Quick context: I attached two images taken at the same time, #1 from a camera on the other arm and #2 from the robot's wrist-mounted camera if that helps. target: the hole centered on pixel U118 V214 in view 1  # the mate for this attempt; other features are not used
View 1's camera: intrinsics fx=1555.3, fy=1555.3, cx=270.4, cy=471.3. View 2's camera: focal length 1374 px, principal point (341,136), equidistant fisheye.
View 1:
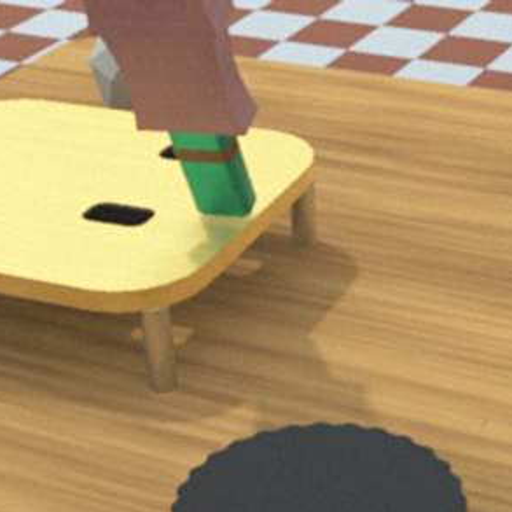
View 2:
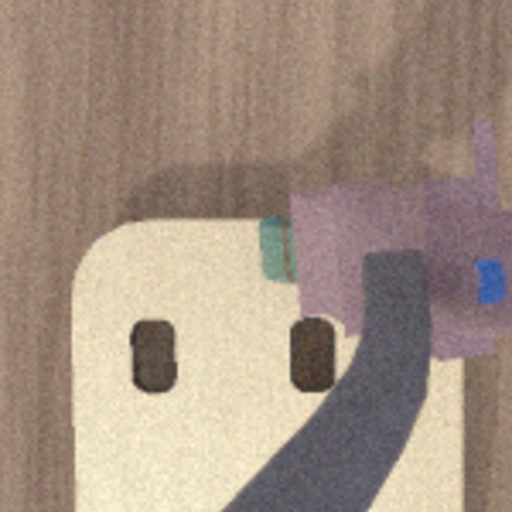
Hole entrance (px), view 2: (312,355)
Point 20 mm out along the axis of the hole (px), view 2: (309,369)
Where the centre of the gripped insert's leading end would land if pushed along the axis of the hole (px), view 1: (228,214)
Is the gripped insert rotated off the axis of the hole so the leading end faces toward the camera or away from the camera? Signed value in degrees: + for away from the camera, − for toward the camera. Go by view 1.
+18
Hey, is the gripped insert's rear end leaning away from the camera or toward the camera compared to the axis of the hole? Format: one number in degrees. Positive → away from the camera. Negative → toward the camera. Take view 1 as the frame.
-18
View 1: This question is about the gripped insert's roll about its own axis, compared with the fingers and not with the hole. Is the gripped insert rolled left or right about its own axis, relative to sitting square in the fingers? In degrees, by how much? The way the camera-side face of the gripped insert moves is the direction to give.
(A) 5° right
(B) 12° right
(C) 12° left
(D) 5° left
A
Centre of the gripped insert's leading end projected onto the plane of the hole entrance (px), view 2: (275,248)
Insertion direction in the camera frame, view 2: [0.00, 0.05, 1.00]
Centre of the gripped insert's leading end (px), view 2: (274,248)
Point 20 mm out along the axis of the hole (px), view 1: (104,107)
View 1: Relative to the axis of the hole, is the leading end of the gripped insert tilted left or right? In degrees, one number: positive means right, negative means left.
+12
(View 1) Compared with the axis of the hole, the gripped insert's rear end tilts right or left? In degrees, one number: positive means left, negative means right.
+12
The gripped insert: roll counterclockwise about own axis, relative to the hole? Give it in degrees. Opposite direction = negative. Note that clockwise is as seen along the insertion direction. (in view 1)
+5
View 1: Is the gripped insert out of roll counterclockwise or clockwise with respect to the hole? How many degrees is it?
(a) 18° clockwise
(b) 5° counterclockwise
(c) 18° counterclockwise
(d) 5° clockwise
b
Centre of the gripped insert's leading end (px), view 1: (227,204)
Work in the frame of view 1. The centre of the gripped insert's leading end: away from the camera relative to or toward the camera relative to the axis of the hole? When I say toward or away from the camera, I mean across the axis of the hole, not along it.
Toward
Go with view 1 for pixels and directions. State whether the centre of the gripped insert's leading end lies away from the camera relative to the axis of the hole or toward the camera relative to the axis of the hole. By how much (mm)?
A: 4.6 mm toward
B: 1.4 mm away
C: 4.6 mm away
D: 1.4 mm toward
A
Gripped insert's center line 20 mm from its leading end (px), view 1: (196,119)
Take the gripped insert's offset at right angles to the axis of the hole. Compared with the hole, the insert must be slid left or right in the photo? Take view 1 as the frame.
Left
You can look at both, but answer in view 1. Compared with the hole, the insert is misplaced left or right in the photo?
Right
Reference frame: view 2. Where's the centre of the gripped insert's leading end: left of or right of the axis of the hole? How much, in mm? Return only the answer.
6.5 mm left
